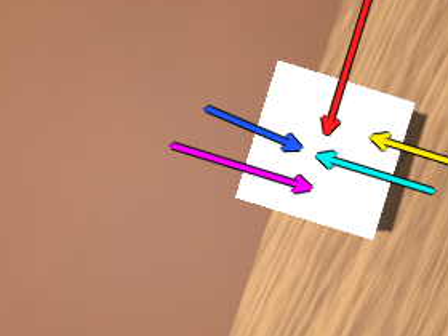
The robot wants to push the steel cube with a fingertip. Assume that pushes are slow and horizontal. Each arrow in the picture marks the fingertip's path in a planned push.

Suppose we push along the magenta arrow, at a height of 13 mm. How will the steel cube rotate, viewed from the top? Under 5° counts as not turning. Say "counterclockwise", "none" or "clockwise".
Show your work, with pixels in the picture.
The push goes from (173, 145) to (308, 187).
In the picture, it goes mostly right.
The center of mass is at (321, 154).
The push's line passes below the center of mass.
Pushing right, below the center of mass, turns it counterclockwise.
Answer: counterclockwise
